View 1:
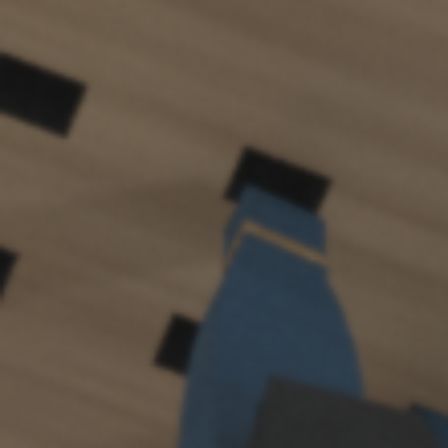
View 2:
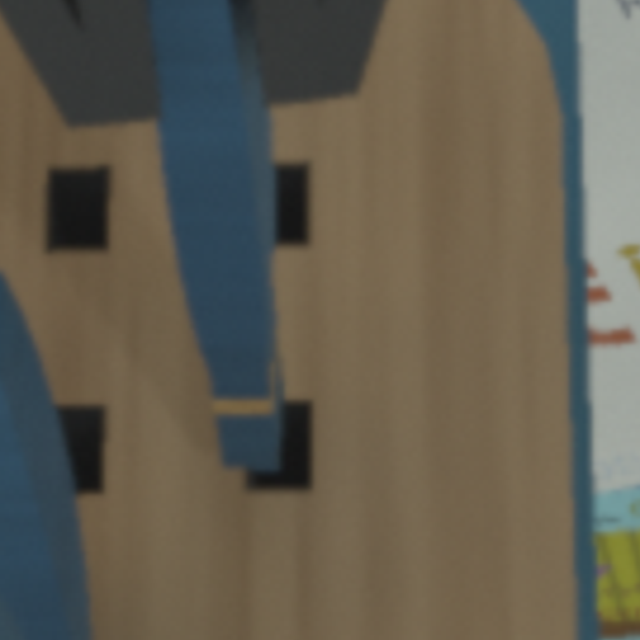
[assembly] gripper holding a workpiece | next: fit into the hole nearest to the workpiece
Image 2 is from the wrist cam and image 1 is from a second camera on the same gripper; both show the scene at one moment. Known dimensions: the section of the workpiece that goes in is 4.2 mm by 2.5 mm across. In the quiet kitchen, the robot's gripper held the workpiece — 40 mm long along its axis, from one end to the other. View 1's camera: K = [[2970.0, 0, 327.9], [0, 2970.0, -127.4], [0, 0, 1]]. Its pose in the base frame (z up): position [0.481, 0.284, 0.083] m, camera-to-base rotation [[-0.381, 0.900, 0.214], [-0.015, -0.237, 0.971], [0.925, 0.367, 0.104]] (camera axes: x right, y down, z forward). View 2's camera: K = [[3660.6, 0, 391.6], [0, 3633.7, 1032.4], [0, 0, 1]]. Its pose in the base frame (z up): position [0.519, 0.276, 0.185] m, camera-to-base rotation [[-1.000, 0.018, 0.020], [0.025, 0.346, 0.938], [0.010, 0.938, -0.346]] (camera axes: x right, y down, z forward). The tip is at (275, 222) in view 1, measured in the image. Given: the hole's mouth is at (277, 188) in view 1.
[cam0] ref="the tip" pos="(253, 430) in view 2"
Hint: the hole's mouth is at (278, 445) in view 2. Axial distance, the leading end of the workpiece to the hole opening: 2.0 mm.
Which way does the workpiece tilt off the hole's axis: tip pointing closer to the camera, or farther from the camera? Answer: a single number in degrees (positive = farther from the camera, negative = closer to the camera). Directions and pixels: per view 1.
0
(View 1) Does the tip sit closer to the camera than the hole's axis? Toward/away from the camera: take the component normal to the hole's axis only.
No
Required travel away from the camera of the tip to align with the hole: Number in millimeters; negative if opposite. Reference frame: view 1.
-1
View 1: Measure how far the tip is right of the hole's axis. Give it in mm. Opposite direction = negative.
0
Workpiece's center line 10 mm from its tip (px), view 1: (274, 300)
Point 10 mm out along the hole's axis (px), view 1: (277, 262)
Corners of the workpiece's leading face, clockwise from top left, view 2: (228, 388), (284, 390), (278, 472), (222, 470)
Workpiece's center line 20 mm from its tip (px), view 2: (223, 181)
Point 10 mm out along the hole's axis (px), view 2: (266, 330)
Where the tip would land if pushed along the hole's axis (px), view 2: (256, 451)
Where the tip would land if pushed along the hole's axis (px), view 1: (275, 209)
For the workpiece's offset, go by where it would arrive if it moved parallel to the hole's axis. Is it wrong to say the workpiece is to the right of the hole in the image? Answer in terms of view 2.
Yes
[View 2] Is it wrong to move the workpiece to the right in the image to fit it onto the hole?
No
